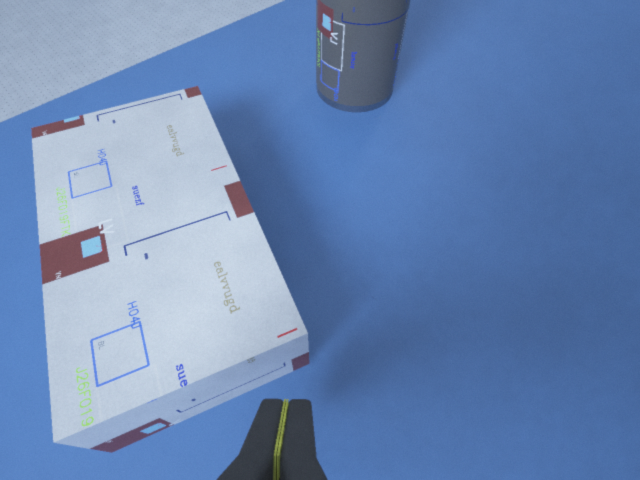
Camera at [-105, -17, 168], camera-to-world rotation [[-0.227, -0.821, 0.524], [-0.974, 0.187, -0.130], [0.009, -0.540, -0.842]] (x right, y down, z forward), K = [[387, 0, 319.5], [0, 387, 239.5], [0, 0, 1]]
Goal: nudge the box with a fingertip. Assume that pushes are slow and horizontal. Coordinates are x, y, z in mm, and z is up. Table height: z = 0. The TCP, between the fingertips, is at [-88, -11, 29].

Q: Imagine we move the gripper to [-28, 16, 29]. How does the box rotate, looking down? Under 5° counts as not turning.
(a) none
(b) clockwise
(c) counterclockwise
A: a

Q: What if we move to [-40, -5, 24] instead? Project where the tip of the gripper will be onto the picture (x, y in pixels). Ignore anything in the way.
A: [250, 306]

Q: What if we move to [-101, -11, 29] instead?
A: [293, 478]
